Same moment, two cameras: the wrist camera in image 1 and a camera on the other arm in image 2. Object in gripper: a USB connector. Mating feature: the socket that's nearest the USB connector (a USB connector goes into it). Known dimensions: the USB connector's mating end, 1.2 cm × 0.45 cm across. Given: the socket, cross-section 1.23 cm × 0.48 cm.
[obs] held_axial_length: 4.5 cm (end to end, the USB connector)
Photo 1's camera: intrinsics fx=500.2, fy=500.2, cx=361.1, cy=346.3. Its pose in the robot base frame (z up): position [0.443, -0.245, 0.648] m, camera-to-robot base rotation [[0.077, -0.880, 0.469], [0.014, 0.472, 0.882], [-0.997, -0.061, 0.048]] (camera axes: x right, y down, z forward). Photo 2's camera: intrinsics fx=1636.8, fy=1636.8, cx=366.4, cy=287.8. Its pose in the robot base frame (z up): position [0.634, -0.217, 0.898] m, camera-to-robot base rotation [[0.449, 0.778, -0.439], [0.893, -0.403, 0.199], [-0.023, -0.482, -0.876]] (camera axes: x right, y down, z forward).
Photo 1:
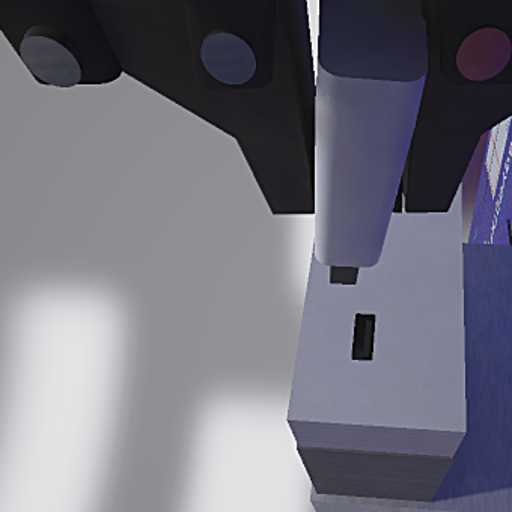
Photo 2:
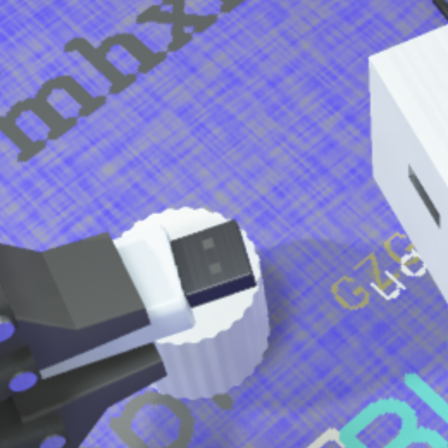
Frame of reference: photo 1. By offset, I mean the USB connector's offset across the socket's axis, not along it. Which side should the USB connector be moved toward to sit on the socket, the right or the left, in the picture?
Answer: right
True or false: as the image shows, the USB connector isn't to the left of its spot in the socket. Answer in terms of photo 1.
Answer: False
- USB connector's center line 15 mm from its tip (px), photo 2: (163, 280)
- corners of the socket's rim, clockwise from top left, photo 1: (355, 313), (375, 314), (372, 361), (351, 359)
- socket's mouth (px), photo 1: (363, 336)
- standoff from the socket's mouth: 33 mm
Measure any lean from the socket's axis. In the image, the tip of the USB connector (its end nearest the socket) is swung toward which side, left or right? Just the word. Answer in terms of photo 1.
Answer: left
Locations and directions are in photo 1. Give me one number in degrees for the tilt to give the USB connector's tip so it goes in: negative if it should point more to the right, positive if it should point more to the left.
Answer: -5.6°
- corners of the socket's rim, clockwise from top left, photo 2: (408, 162), (440, 215), (440, 229), (408, 177)
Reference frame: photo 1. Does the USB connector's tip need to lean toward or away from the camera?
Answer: It needs to lean toward the camera.
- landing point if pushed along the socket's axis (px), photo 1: (350, 343)
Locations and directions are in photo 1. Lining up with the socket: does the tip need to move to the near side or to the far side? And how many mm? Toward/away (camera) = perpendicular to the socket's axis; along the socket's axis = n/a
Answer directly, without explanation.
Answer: far side, 2 mm
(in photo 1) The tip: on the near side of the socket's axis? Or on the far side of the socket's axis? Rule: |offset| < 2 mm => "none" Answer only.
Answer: none
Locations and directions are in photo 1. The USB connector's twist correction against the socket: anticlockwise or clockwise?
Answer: The twist correction is clockwise.
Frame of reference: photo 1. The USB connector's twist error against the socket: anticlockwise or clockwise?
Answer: The twist error is anticlockwise.
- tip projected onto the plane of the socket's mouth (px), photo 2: (419, 178)
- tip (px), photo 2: (246, 252)
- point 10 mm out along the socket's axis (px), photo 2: (373, 218)
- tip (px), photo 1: (343, 252)
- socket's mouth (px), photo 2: (424, 196)
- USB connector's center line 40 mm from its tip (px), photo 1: (366, 50)
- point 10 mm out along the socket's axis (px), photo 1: (363, 314)
